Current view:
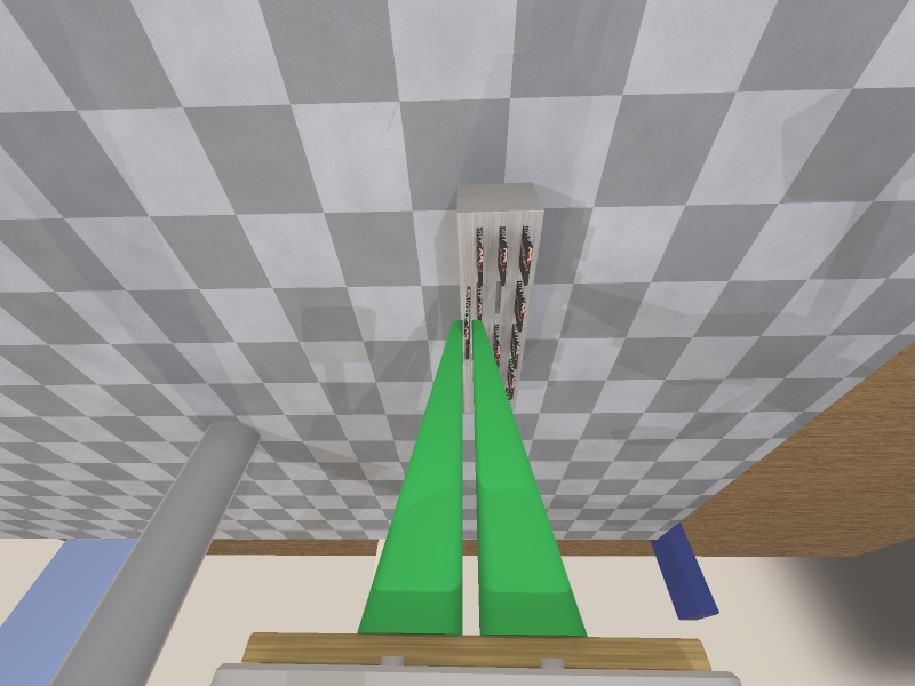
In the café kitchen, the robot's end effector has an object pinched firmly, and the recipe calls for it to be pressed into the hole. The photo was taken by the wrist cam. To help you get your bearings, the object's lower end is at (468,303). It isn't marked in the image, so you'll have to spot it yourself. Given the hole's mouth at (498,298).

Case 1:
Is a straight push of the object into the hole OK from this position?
No. Tilt the object's back end 3° right, pivoting on its leading end. Move the object 18 mm right and 12 mm away from the camera. Then push it straight in.
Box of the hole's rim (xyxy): [494, 281, 501, 313]
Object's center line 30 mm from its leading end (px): (467,340)
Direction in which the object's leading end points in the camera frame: [0.05, -0.71, 0.71]
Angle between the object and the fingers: 2°
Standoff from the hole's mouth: 18 mm
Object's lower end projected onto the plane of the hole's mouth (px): (468,285)
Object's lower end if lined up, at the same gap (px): (500,316)
